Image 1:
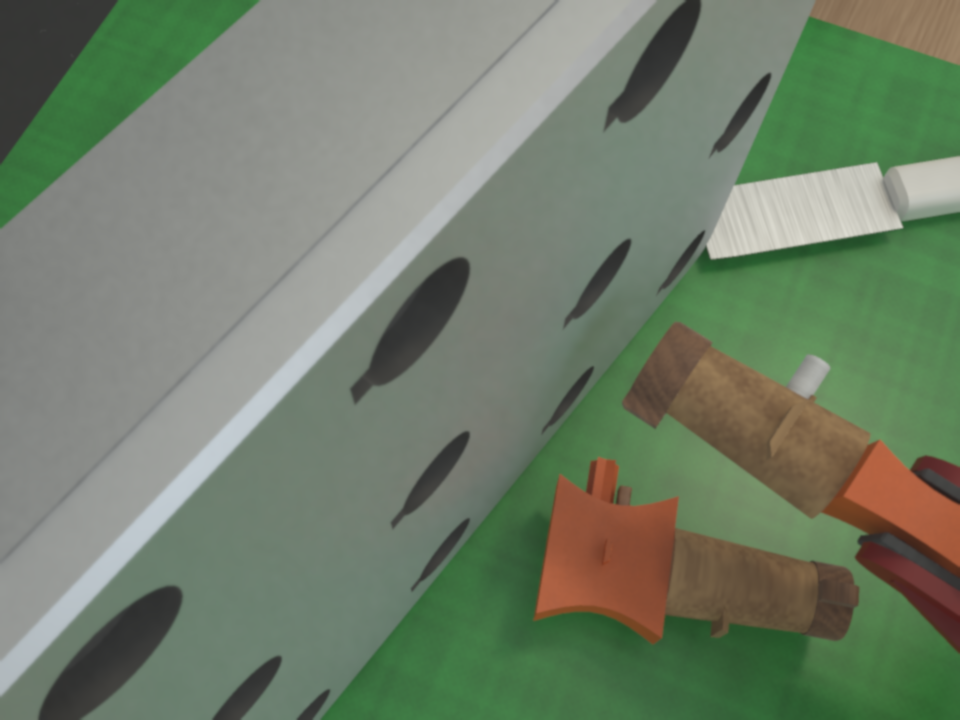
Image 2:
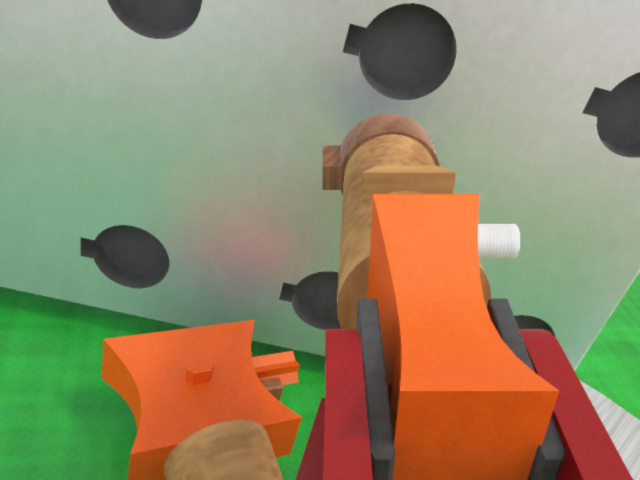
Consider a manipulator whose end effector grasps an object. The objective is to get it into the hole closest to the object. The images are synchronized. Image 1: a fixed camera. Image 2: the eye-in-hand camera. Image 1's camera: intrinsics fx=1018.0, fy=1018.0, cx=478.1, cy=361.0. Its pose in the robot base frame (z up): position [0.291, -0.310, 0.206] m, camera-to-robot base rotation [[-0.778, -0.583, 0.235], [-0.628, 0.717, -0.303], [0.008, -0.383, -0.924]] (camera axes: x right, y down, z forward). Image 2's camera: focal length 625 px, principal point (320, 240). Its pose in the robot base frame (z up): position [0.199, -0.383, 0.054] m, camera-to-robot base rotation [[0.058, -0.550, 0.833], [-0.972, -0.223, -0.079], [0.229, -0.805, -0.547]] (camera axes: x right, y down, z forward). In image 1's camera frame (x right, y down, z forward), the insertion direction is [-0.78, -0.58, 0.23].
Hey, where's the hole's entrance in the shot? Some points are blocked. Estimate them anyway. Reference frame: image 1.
(602, 279)
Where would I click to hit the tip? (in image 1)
(652, 356)
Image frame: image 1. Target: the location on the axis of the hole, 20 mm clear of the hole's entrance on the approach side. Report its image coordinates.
(681, 335)
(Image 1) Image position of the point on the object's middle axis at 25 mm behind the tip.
(752, 420)
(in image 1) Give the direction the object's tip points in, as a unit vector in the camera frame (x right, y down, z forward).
[-0.82, -0.54, 0.20]
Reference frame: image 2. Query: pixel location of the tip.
(385, 156)
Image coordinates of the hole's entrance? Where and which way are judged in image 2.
(407, 53)
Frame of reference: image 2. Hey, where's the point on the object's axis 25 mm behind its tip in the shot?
(398, 224)
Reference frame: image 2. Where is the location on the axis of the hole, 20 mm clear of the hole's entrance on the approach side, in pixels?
(413, 86)
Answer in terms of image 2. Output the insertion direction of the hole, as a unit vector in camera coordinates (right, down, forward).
[0.06, -0.55, 0.83]
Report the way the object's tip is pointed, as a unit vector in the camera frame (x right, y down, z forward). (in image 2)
[0.00, -0.57, 0.82]
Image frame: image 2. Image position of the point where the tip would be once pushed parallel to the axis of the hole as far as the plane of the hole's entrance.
(383, 124)
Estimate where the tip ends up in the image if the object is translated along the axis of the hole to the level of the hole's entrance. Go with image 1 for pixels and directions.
(592, 314)
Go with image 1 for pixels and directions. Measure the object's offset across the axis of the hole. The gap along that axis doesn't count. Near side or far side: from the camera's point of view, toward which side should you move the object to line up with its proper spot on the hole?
Near side
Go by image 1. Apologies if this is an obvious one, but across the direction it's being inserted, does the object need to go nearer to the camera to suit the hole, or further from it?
nearer
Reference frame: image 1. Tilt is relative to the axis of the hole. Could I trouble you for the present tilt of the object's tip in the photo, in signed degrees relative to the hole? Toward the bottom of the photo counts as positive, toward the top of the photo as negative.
+3°
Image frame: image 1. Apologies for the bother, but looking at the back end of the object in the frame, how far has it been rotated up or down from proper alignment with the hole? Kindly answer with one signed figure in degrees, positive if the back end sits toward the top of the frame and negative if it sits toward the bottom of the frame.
+3°
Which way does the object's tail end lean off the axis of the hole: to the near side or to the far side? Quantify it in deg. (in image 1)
Far side, 2°
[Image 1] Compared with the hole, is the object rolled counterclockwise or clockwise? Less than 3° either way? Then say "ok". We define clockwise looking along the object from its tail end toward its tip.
Counterclockwise
